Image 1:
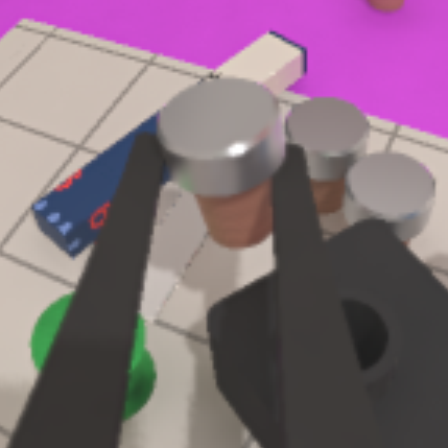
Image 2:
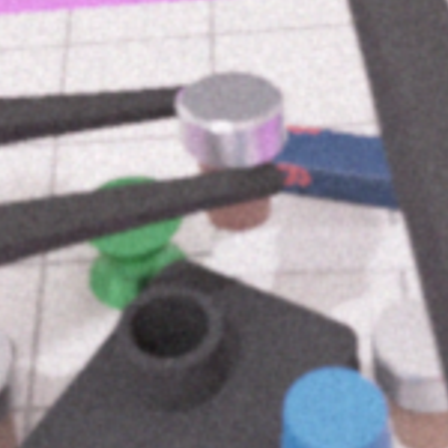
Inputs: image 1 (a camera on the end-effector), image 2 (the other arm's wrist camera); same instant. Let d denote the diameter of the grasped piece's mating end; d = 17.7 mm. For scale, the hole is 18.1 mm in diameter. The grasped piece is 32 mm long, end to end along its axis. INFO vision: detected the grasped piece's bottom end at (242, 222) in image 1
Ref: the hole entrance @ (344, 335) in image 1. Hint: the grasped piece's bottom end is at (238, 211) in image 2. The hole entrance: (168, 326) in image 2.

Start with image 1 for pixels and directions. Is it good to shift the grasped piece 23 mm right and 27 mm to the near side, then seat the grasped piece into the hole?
No. Swing the grasped piece's upper end 7° right and 4° to the near side, pivoting on its leading end. Then make that move, and slide it straight in.
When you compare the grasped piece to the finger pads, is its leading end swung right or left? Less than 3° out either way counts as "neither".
right
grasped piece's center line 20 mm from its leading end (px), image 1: (226, 156)
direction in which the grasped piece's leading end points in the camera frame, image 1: [0.12, 0.72, 0.69]
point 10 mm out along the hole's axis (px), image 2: (164, 294)
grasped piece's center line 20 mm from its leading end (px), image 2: (233, 140)
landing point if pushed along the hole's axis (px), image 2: (239, 220)
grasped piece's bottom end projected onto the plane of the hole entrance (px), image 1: (242, 229)
